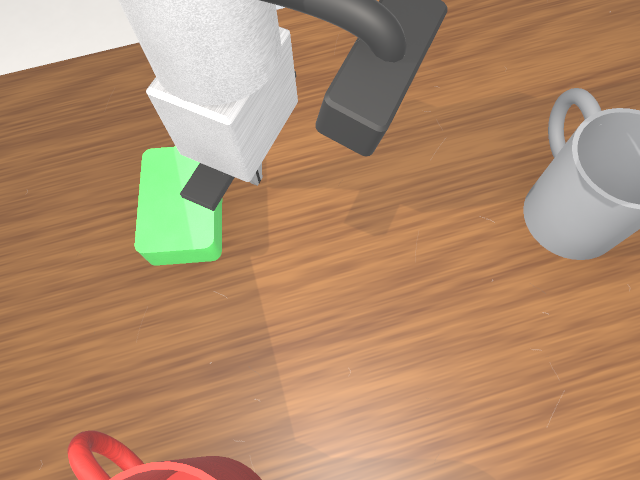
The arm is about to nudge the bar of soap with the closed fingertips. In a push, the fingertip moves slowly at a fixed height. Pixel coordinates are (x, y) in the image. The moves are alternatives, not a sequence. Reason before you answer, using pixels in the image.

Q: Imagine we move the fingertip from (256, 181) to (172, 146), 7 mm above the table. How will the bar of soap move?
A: Center of mass: (181, 204)
Looking along the push, its line passes 41 mm right of the center of mass.
Pushing on the right turns it counterclockwise.
Answer: It slides, and turns counterclockwise by about 35° (seen from above).

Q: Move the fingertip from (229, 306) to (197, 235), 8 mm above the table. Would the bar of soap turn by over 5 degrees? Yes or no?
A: Center of mass: (181, 204)
Looking along the push, its line passes 1 mm right of the center of mass.
That leaves almost no lever to turn it.
Answer: No

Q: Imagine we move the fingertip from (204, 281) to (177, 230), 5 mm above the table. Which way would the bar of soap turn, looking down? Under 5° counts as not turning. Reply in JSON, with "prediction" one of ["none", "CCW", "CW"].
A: Center of mass: (181, 204)
Looking along the push, its line passes 12 mm left of the center of mass.
Pushing on the left turns it clockwise.
Answer: {"prediction": "CW"}
